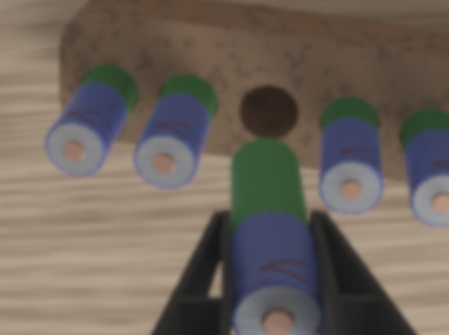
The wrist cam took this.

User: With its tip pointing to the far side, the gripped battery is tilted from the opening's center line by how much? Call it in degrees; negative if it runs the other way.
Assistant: +4
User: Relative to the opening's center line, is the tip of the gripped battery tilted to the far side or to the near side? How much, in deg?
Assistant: far side, 4 degrees
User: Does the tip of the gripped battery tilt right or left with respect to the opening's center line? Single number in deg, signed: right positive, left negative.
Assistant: -7
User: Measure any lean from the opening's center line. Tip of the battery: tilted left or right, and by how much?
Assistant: Left by 7°
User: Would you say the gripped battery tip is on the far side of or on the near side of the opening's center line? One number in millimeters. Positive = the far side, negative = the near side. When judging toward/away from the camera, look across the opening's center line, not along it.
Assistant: -6.7
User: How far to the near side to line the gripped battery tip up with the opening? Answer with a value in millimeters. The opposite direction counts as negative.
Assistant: -6.7
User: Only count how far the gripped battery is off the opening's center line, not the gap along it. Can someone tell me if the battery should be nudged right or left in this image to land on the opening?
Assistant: It should be nudged left.
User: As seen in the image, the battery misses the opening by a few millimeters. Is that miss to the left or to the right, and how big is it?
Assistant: To the right, 1.2 mm
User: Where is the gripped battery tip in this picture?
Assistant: (264, 168)
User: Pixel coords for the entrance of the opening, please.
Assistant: (268, 112)
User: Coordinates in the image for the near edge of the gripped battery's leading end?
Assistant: (269, 137)
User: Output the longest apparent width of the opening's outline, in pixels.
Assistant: 61 px
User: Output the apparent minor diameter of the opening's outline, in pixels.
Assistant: 54 px
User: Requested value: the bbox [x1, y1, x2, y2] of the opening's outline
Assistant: [238, 85, 299, 139]
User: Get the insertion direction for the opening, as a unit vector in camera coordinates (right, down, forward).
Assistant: [0.12, -0.48, 0.87]
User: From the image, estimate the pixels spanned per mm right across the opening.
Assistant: 4.0
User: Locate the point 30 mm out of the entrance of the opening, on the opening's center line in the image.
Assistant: (258, 172)
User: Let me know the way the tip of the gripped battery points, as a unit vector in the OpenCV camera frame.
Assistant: [0.00, -0.45, 0.89]
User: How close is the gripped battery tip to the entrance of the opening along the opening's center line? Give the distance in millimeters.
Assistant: 39.2 mm
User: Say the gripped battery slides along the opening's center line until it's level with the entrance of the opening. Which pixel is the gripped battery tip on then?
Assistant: (277, 89)
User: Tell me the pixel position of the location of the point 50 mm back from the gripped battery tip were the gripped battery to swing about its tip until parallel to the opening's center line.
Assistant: (237, 329)
